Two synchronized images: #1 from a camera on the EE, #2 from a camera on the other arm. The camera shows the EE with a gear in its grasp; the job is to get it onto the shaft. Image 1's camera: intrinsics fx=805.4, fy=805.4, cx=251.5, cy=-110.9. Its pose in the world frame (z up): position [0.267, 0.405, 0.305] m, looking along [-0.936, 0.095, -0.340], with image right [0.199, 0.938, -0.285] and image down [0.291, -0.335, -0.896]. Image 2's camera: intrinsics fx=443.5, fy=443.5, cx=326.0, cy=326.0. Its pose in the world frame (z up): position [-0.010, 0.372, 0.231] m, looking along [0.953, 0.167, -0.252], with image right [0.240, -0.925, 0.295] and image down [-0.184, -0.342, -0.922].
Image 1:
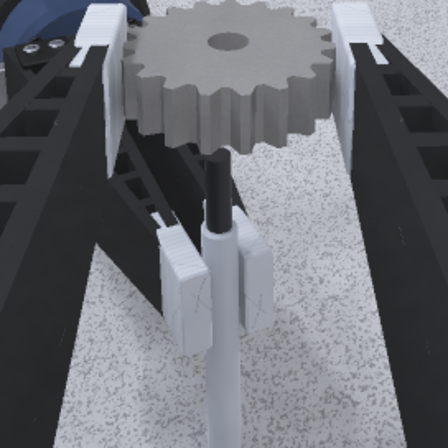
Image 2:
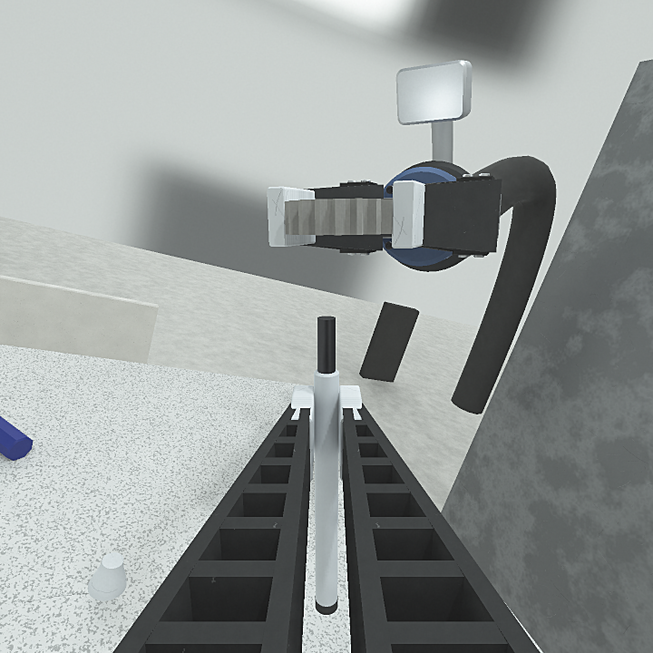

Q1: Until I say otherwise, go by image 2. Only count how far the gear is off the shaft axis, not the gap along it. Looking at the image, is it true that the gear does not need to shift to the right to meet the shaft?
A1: Yes

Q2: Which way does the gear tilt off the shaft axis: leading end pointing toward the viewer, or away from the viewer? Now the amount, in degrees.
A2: 1° toward

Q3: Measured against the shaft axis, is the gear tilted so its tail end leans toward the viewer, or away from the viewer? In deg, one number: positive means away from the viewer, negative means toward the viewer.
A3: 1

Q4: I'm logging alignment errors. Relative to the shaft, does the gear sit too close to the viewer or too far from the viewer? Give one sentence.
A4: It sits too far from the viewer.

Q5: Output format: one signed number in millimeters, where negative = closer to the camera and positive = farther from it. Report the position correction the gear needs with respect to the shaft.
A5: -19.5

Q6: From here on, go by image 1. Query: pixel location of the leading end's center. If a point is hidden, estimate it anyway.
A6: (228, 94)

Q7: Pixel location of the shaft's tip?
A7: (217, 154)

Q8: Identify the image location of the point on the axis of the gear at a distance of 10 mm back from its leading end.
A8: (228, 44)

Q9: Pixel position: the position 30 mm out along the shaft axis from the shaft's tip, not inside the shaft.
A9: (214, 24)

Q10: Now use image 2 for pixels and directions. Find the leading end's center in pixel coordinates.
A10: (342, 233)

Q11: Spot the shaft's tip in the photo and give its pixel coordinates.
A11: (326, 317)

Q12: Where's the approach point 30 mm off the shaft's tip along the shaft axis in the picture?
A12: (326, 218)

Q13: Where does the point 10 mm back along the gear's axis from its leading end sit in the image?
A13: (342, 202)

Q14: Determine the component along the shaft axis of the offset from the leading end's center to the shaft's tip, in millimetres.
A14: 25.0

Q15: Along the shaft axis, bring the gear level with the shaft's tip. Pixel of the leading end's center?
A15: (342, 305)

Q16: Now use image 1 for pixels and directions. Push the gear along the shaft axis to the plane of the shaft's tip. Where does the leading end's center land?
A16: (230, 213)

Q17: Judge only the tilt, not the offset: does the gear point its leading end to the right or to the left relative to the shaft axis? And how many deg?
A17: 1° left

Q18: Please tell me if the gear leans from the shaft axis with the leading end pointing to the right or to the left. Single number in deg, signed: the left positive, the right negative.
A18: 1

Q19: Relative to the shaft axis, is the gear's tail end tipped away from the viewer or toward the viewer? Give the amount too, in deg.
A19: 1° toward
